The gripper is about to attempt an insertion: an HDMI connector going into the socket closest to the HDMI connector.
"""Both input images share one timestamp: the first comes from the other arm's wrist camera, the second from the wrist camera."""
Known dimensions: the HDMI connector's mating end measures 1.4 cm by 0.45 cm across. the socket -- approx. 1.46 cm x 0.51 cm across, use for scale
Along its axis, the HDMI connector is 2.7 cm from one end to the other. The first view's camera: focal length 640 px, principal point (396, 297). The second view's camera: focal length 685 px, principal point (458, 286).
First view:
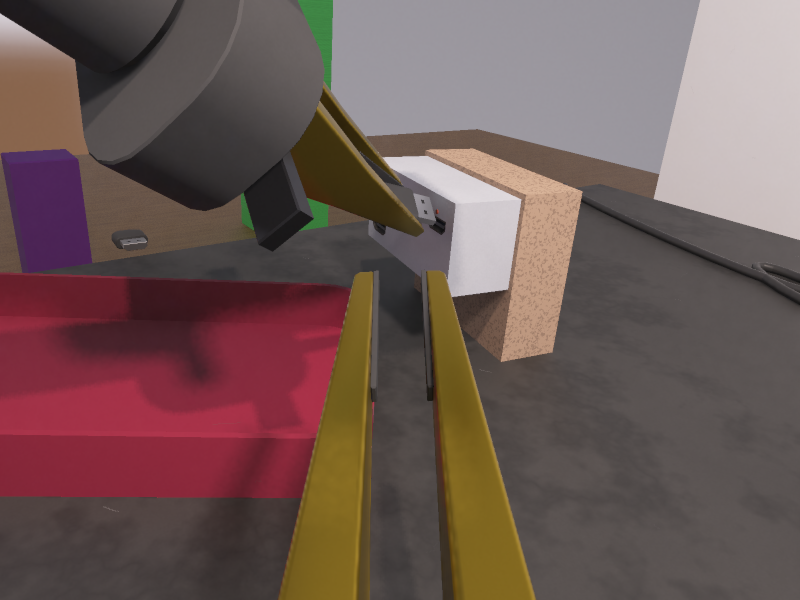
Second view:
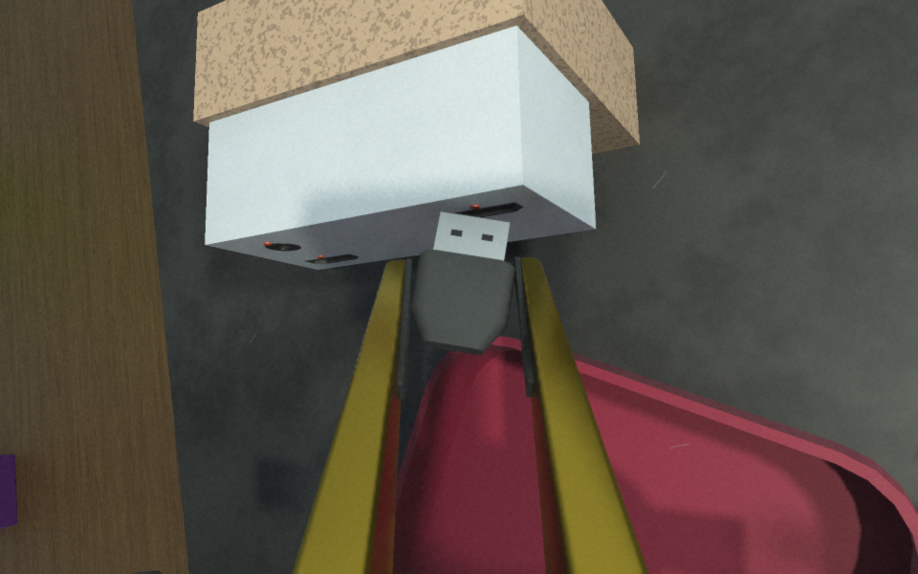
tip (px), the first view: (430, 212)
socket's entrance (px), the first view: (436, 223)
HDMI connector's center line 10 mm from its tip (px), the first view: (409, 207)
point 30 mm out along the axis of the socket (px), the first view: (370, 229)
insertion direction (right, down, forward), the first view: [0.91, -0.12, 0.41]
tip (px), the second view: (475, 220)
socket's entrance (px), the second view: (487, 211)
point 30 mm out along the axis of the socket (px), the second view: (491, 355)
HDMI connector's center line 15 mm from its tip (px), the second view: (462, 289)
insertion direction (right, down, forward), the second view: [-0.02, -0.99, 0.16]
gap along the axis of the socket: 3 mm
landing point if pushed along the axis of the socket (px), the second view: (474, 206)
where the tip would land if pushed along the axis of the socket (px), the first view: (436, 212)

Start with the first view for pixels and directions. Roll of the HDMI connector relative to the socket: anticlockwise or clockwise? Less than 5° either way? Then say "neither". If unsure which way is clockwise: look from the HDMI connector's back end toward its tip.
clockwise

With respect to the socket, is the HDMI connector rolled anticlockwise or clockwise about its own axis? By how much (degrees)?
29° clockwise

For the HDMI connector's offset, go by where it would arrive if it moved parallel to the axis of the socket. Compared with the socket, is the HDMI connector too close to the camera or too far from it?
Too close

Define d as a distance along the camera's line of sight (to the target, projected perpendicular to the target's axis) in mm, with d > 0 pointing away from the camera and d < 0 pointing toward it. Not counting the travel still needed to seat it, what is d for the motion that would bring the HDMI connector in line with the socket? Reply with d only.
1

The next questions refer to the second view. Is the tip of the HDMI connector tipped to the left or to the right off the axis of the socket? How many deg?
10° right

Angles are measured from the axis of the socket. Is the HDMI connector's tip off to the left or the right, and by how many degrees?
The right, 10°
